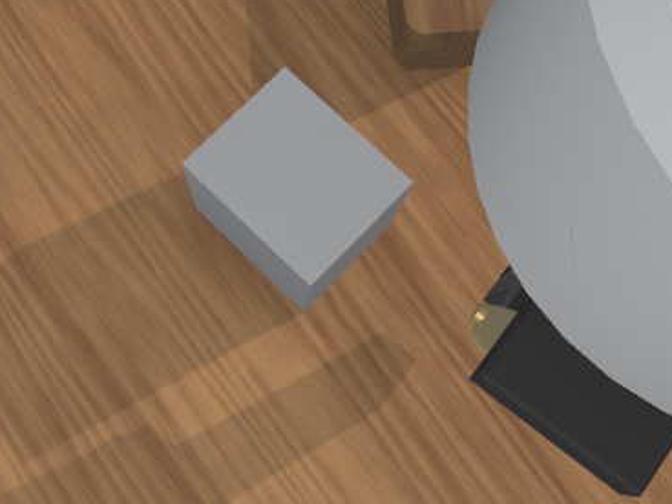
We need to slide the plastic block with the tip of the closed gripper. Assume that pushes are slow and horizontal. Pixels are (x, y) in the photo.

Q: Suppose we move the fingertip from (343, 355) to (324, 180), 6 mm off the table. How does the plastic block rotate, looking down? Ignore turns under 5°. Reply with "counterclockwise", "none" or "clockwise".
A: counterclockwise
